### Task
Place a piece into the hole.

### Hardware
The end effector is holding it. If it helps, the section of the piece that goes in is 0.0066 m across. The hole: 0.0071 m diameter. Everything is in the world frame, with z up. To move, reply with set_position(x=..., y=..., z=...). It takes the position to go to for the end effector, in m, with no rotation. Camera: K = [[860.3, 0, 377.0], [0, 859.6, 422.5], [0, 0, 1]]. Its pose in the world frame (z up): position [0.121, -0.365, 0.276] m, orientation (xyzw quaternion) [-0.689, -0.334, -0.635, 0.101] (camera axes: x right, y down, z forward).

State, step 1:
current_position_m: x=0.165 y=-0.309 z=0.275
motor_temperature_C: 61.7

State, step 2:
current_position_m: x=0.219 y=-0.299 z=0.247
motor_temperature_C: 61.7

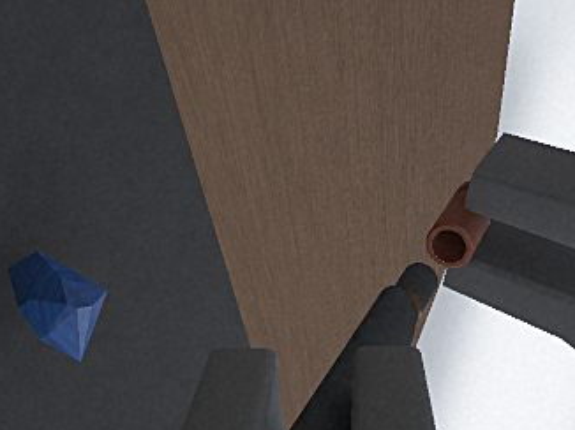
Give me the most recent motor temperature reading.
61.7 C

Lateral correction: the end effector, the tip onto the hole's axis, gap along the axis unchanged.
set_position(x=0.222, y=-0.300, z=0.247)

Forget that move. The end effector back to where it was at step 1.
set_position(x=0.165, y=-0.309, z=0.275)

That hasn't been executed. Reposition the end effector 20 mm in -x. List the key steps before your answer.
Now at x=0.219 y=-0.299 z=0.247
Move by x=-0.020 y=0.000 z=0.000
x: 0.219 - 0.020 = 0.199
y: -0.299 + 0.000 = -0.299
z: 0.247 + 0.000 = 0.247
Final answer: set_position(x=0.199, y=-0.299, z=0.247)
